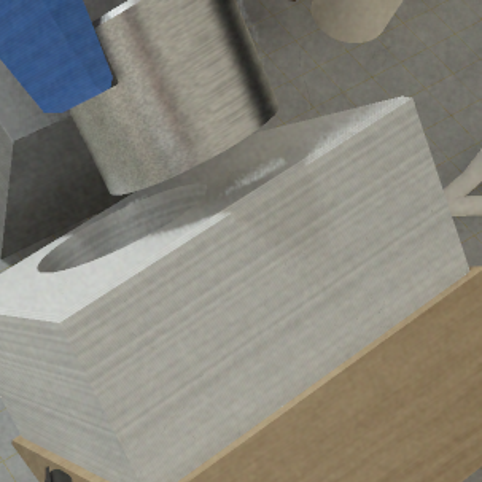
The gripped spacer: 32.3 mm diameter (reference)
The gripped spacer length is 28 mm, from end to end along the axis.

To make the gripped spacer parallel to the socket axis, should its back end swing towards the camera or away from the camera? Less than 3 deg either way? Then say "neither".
neither
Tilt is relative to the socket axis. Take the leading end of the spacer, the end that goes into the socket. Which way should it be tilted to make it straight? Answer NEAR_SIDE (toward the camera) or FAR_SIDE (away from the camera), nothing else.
NEAR_SIDE
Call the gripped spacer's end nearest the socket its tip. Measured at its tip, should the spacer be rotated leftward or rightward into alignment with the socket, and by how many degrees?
Leftward, 2°
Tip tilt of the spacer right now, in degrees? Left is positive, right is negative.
-2°
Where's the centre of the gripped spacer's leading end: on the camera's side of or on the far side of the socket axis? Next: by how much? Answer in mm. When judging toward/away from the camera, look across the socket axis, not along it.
camera's side, 12 mm
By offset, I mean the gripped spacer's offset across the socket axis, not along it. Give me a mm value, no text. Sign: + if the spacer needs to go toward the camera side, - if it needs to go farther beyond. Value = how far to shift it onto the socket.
-12
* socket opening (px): (119, 227)
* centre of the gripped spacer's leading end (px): (190, 149)
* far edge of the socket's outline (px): (116, 211)
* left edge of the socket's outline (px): (37, 266)
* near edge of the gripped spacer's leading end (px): (202, 162)
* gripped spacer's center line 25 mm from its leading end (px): (130, 17)
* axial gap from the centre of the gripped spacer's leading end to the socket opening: 10 mm
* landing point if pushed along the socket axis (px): (211, 198)
